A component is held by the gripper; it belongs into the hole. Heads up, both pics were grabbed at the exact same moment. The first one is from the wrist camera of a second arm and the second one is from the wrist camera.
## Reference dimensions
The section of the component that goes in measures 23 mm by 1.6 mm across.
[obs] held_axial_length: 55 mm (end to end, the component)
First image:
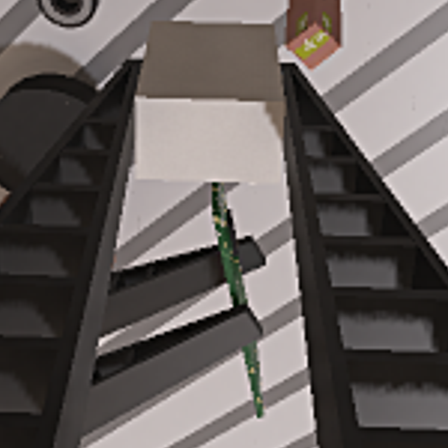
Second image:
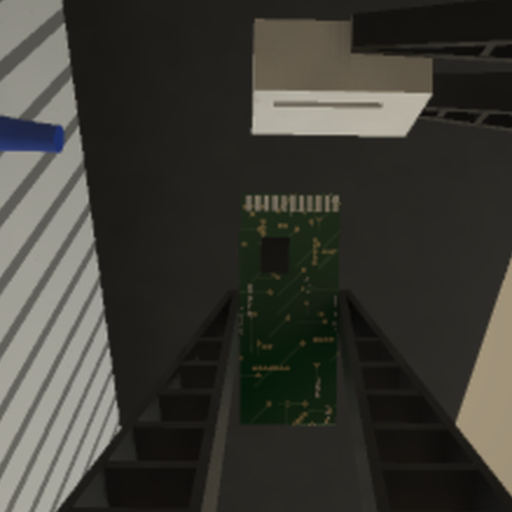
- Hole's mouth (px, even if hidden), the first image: (180, 125)
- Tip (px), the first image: (215, 187)
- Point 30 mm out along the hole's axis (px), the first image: (177, 251)
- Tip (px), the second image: (290, 193)
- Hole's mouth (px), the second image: (328, 104)
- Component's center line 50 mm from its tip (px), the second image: (287, 405)
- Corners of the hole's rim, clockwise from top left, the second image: (274, 100), (384, 103), (381, 108), (273, 106)
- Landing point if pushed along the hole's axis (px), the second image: (290, 117)
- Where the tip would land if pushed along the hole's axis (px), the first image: (218, 109)

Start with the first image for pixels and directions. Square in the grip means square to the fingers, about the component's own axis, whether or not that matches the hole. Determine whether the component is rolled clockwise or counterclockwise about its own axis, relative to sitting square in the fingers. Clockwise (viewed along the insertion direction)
Clockwise

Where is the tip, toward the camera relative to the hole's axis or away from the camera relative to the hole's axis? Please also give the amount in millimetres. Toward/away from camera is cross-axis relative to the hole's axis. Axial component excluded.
Away, 7.8 mm

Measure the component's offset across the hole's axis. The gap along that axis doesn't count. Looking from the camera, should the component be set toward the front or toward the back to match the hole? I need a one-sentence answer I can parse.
It should be set toward the front.

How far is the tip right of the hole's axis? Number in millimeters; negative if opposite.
7.6

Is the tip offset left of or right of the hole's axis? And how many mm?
Right, 7.6 mm

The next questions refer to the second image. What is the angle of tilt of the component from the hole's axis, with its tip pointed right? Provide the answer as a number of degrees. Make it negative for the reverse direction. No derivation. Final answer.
1

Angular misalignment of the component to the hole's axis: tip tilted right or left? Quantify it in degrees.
Right, 1°

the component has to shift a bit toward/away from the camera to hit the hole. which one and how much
toward, 6.7 mm

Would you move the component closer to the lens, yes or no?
Yes
